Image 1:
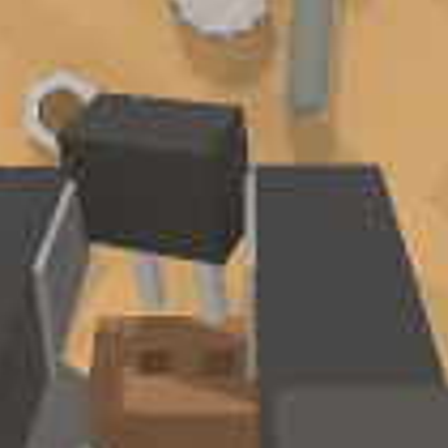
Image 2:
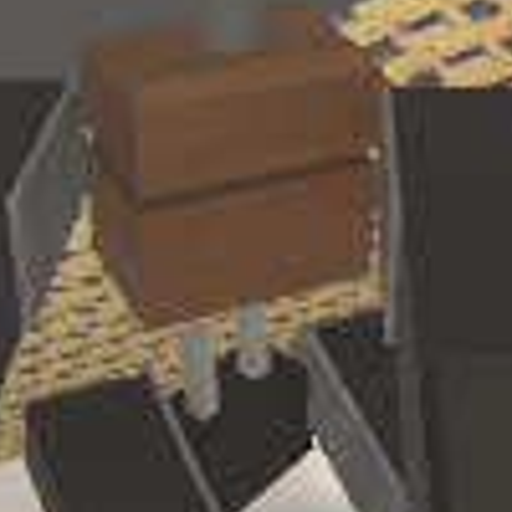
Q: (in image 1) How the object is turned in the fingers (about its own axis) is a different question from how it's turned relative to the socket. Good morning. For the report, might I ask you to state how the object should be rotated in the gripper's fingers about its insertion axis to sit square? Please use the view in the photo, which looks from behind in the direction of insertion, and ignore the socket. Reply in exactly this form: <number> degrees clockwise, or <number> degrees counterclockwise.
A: 22 degrees counterclockwise
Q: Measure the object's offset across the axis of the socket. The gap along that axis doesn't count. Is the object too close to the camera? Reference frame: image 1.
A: No.
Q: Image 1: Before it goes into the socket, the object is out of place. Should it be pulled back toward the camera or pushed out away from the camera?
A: Pulled back
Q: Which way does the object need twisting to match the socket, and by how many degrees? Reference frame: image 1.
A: Counterclockwise, 22°
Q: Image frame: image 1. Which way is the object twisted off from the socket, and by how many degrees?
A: Clockwise, 22°
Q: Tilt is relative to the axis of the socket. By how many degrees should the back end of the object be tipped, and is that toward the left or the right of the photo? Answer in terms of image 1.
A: 5°, toward the right.
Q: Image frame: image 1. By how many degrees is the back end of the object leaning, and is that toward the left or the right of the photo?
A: 5°, toward the left.
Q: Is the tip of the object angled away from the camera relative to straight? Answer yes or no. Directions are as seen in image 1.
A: no
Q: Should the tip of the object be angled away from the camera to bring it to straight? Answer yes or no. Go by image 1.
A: yes
